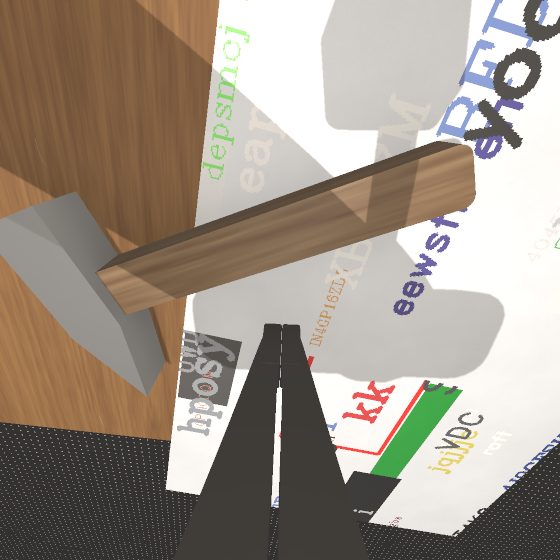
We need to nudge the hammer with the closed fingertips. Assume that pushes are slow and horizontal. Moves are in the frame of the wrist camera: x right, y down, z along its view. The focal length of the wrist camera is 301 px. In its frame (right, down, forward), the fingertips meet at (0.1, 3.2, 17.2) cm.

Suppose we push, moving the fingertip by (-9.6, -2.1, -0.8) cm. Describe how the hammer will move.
It slides along with almost no turn.
